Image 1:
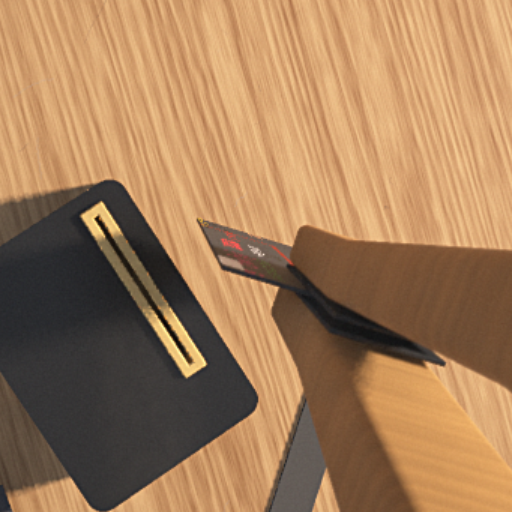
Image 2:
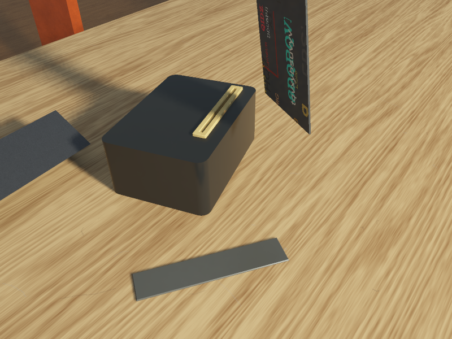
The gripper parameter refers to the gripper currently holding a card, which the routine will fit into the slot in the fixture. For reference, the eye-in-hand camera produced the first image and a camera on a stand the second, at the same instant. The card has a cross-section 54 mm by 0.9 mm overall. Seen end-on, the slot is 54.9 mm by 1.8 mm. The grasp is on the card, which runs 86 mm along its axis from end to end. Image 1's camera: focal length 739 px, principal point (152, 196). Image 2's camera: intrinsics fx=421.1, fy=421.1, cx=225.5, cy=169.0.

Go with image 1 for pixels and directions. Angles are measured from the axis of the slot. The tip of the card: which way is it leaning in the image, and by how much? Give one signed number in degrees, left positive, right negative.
-6°
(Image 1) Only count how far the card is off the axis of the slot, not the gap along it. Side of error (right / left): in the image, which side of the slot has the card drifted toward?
Right
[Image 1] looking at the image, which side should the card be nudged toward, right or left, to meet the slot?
left
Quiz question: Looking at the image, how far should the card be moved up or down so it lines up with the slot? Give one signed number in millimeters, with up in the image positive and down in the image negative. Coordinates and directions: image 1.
-14.7 mm
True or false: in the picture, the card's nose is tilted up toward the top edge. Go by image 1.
True
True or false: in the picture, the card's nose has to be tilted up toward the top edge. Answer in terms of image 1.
False
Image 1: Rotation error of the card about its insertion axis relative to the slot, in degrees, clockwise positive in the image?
-40
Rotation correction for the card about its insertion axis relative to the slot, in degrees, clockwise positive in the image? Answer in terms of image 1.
+40
